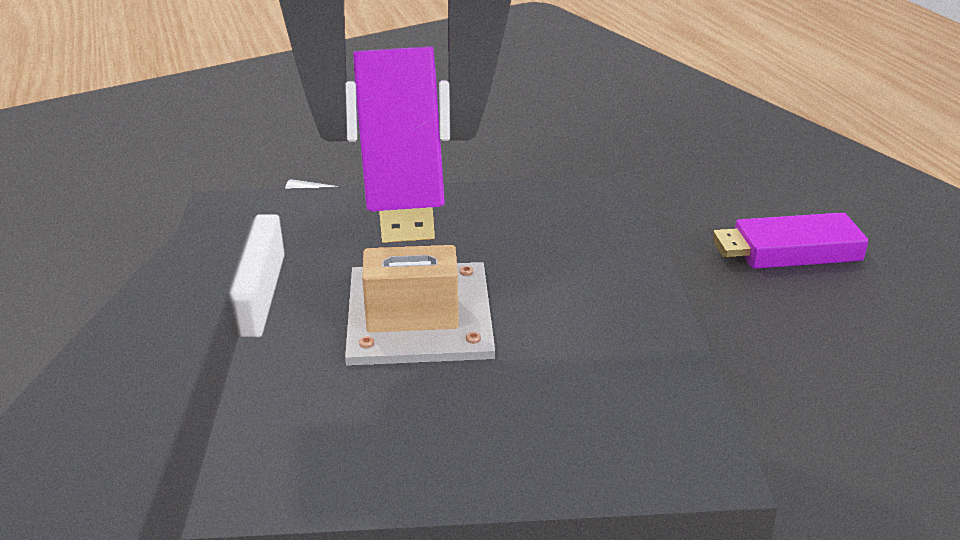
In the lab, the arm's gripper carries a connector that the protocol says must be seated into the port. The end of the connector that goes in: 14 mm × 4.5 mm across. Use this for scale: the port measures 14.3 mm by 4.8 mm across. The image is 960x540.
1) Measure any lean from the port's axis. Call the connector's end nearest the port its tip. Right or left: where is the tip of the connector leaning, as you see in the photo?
right
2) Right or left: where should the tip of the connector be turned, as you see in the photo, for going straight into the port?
left
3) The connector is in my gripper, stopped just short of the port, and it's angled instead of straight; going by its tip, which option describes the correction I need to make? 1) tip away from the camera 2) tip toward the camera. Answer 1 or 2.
1
